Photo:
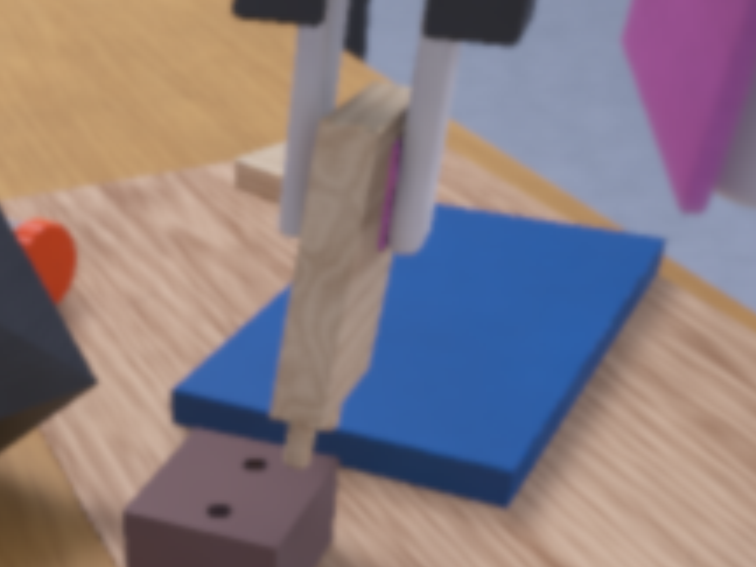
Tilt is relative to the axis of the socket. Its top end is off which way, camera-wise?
Away from the camera.

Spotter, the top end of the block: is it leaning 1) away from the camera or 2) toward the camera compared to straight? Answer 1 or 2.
1

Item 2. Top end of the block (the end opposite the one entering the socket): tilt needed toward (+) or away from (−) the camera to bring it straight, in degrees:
3°

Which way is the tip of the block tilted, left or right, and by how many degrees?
Left, 7 degrees

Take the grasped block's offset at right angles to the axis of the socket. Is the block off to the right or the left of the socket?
It's off to the right.

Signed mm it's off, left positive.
-15.6 mm

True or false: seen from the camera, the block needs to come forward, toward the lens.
True

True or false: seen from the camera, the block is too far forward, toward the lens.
False
